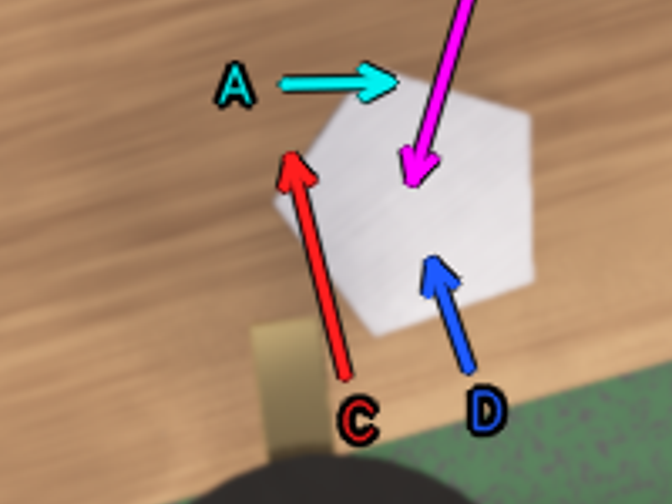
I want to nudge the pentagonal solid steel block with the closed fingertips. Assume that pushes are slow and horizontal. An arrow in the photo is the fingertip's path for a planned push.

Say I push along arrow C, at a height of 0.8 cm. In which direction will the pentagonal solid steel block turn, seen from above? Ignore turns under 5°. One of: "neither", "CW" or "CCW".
CW
